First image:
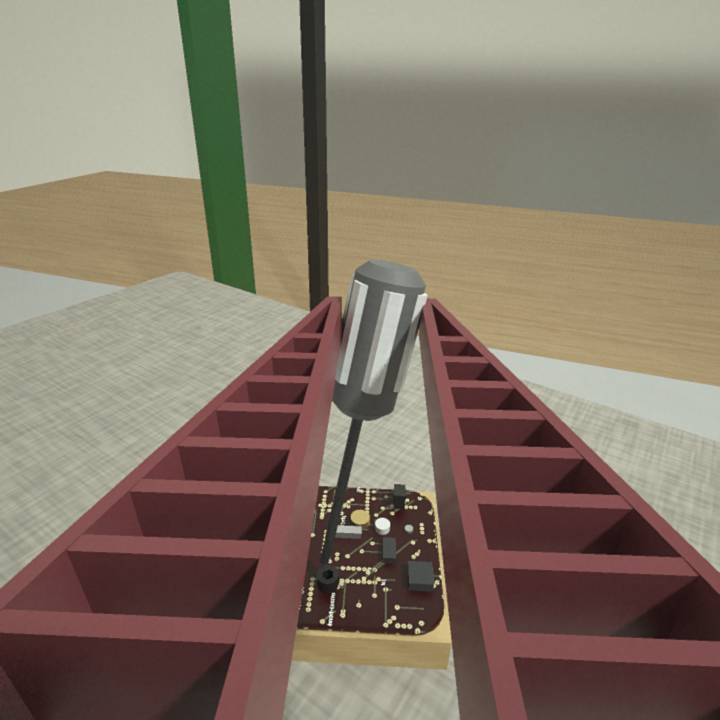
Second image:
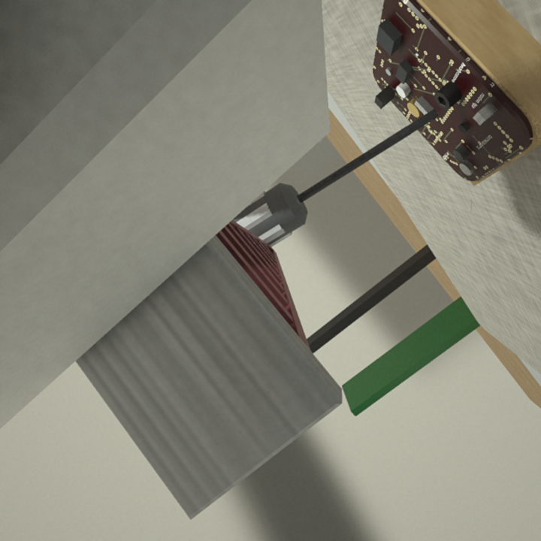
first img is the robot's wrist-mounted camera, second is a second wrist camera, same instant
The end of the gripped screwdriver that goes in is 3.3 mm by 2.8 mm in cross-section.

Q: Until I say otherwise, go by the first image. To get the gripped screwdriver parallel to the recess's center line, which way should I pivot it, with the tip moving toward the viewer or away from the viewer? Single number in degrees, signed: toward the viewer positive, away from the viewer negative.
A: -9
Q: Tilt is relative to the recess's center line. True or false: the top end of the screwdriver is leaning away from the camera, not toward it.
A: True
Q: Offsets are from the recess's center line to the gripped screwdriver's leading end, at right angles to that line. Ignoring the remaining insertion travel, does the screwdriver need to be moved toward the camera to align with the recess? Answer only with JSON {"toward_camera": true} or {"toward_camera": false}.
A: {"toward_camera": true}
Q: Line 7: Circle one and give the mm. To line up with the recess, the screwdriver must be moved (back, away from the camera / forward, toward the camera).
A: Forward, toward the camera, 2.6 mm
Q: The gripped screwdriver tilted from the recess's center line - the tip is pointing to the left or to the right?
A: Left
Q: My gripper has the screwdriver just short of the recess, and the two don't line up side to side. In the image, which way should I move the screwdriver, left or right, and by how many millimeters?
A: Right, 1.1 mm
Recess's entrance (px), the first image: (327,574)
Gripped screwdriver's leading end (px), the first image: (324,561)
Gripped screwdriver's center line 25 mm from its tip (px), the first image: (339,498)
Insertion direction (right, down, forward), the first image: [-0.02, 0.87, 0.49]
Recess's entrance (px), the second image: (441,101)
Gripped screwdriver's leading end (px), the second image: (436,112)
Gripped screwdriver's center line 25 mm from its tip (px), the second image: (370,154)
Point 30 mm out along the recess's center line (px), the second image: (370,161)
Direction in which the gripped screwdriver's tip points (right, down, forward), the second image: [0.82, -0.47, -0.32]
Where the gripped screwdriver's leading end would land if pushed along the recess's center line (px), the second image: (442,107)
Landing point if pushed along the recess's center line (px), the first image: (324,567)
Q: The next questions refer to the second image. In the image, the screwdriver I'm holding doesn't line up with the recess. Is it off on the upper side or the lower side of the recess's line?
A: lower
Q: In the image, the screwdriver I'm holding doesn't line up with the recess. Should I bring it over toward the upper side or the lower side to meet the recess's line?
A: upper
